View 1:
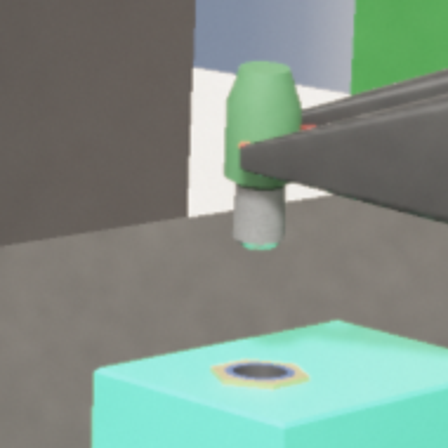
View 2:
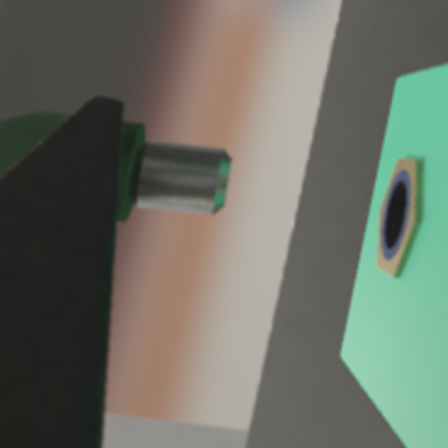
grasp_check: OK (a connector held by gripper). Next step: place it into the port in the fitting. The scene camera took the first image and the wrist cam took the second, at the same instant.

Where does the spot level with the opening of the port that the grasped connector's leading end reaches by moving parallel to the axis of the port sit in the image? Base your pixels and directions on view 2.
[391, 214]
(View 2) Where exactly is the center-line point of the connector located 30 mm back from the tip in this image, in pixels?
[23, 159]
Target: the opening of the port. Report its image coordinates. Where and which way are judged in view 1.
[260, 371]
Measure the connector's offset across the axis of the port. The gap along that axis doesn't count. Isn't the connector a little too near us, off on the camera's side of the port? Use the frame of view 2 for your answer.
No
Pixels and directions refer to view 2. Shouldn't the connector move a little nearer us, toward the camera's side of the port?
Yes
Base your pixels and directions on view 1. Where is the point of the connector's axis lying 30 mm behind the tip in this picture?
[264, 96]
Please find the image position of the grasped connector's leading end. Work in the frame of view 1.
[258, 243]
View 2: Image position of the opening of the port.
[395, 214]
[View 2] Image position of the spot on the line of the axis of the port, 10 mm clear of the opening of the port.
[335, 202]
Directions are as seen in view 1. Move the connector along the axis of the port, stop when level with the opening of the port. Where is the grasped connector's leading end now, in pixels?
[252, 373]
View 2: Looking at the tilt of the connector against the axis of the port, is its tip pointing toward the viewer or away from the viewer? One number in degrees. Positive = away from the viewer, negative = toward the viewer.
-6
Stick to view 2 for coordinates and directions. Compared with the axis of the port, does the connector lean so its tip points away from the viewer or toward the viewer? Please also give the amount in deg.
toward, 6 degrees
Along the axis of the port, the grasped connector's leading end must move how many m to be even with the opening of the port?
0.027 m
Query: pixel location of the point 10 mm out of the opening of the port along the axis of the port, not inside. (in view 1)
[262, 323]
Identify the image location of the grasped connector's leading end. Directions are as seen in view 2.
[228, 182]
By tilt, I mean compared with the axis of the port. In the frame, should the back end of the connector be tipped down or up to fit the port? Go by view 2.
up
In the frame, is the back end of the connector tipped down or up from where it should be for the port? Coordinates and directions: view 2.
down
